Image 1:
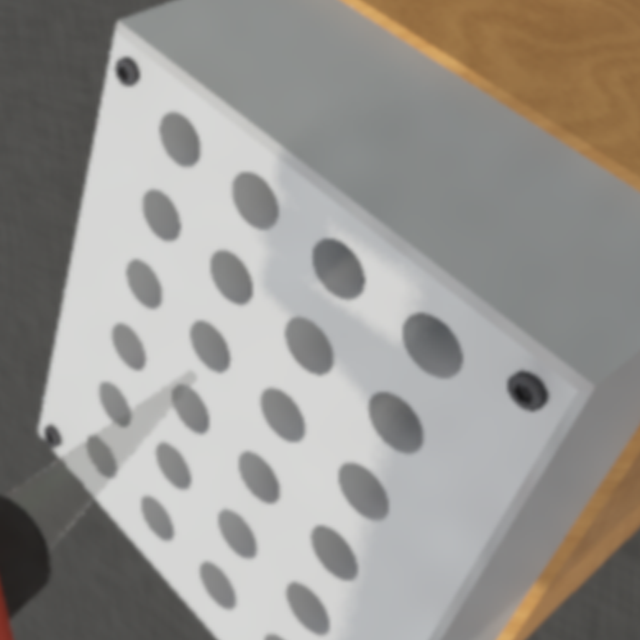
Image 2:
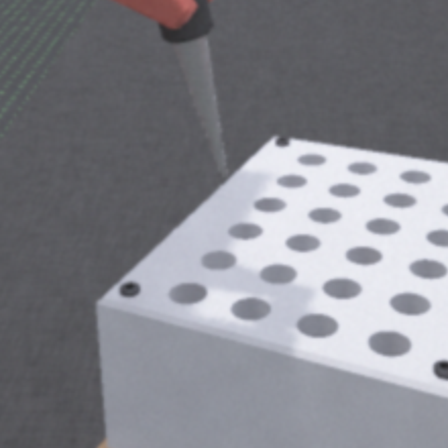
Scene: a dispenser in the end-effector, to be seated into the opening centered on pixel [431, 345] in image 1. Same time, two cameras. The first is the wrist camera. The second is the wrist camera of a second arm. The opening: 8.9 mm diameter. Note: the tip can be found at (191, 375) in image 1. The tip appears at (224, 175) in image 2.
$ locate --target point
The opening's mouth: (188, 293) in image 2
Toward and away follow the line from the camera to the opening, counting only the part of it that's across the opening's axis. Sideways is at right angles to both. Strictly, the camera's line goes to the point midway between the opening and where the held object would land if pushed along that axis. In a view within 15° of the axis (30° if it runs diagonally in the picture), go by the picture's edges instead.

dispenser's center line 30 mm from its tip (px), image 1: (21, 528)
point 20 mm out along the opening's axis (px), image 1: (328, 416)
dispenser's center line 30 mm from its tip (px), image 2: (190, 40)
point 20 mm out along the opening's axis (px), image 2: (183, 211)
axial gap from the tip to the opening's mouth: 31.7 mm
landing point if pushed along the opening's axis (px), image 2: (229, 312)
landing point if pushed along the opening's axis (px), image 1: (365, 271)

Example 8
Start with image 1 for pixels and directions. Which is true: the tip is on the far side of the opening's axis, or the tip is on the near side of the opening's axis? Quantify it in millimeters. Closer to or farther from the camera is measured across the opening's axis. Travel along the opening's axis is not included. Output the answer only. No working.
far side, 2.0 mm

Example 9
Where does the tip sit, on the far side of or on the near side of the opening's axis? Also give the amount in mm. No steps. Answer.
far side, 2.0 mm

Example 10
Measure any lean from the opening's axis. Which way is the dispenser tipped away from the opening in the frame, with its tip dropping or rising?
rising

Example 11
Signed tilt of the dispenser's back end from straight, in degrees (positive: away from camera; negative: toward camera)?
-7°

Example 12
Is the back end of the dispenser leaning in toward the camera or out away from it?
toward
